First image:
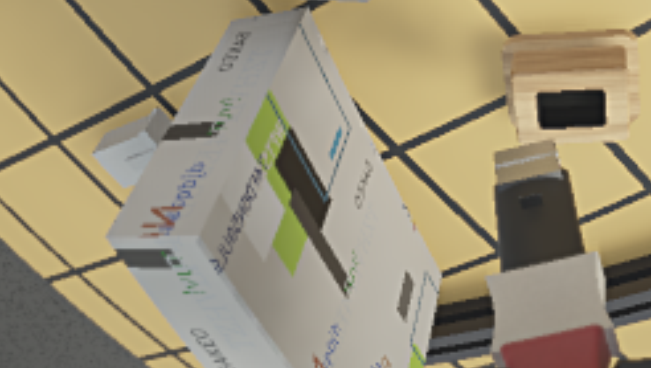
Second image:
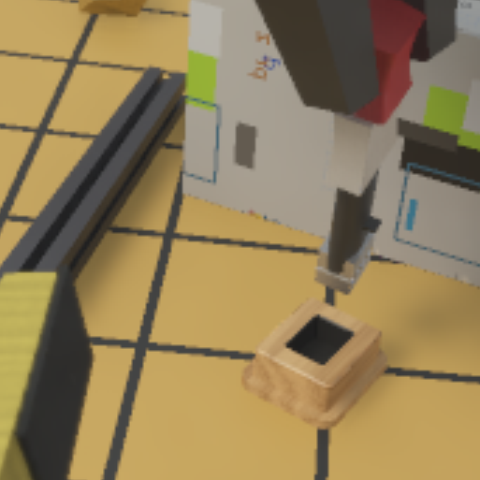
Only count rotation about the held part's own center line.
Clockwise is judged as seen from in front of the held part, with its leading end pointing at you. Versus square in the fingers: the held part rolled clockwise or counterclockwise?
clockwise
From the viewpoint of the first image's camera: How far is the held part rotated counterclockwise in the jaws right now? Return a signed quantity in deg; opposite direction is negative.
15
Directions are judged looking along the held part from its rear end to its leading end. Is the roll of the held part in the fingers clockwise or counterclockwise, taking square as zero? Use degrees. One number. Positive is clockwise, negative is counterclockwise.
-15
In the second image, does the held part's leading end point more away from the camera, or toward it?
away
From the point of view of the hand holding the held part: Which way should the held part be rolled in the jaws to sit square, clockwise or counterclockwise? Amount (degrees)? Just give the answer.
clockwise, 15°
